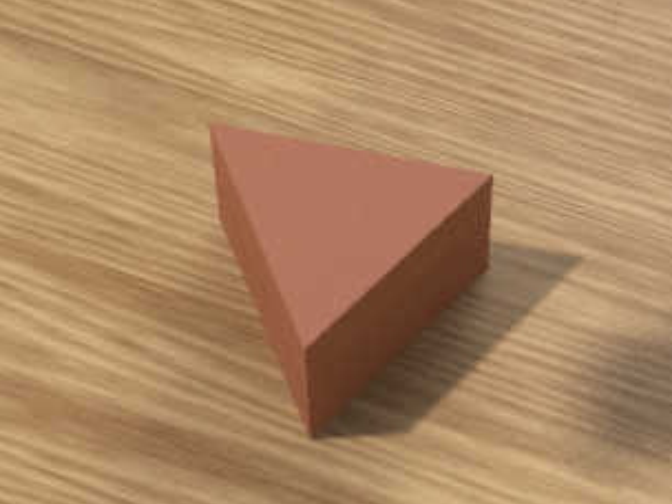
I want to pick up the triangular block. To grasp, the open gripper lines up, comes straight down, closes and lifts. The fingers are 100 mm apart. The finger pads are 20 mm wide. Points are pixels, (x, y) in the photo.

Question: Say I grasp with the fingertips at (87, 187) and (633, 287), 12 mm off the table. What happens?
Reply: It's held firmly, and lifts cleanly.
